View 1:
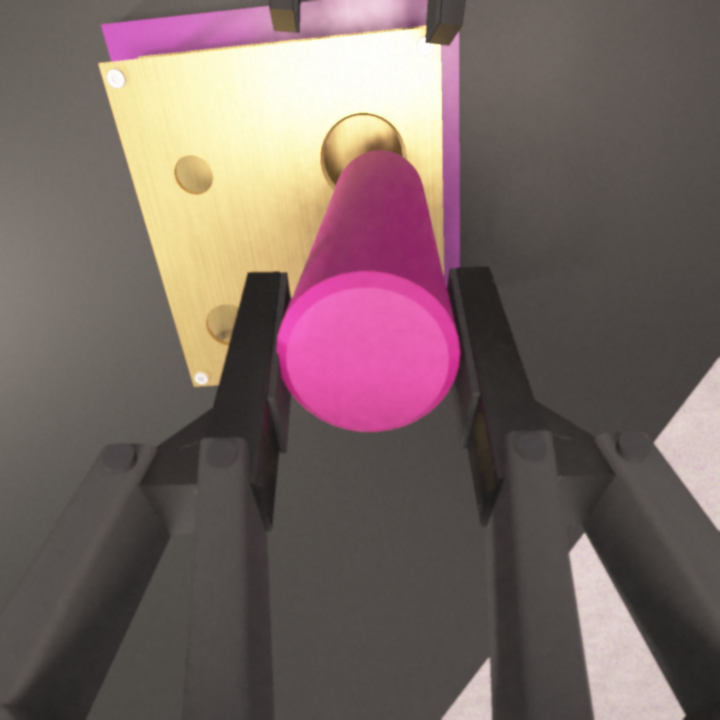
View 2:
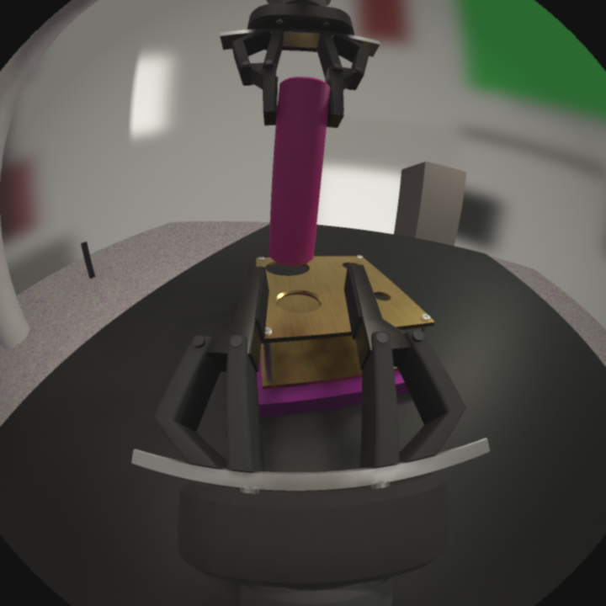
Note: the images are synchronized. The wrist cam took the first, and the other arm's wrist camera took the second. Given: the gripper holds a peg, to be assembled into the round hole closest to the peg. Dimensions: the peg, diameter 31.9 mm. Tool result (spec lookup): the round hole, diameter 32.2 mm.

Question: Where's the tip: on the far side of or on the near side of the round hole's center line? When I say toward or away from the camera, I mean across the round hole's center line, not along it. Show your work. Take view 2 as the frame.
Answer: Tip at (291, 258), round hole at (298, 300)
Gap along the axis ≈ 31.4 mm
Pushed straight in, it lands at (290, 296)
Its miss has a component of 3.7 px to the far side
Scale that way ≈ 0.62 px/mm
Offset = 3.7 / 0.62 = 6.0 mm
Answer: Far side
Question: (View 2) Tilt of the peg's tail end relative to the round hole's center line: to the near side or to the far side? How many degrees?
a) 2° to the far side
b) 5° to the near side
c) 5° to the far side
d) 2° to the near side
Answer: d
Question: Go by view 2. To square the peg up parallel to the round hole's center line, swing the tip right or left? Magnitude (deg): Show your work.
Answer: Tip at (291, 258)
50 mm back along its center line: (296, 187)
If it were straight, that would be at (292, 187)
The difference has a component of 3.2 px right
At about 1.53 px/mm, that's 3.2 / 1.53 = 2.1 mm
Its tail end leans asin(2.1 / 50) = 2° that way, so its tip points left
Answer: Right, 2°
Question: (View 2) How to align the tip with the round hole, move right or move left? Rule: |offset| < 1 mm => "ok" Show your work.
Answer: Tip at (291, 258), round hole at (298, 300)
Gap along the axis ≈ 31.4 mm
Pushed straight in, it lands at (290, 296)
Its miss has a component of 8.5 px left
Scale that way ≈ 1.31 px/mm
Offset = 8.5 / 1.31 = 6.5 mm
Answer: Right
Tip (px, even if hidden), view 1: (379, 195)
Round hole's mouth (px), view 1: (363, 159)
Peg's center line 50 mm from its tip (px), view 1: (376, 236)
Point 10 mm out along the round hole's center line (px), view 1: (363, 164)
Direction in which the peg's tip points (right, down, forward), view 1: [0.05, -0.49, 0.87]
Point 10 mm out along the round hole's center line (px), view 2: (299, 288)
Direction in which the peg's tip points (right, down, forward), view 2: [-0.08, 0.85, 0.52]
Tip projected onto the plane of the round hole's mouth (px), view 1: (378, 175)
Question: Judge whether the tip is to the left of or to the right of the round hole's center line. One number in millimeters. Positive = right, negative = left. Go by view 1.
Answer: 6.1
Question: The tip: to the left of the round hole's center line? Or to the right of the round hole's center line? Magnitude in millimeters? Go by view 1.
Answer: Right, 6.1 mm
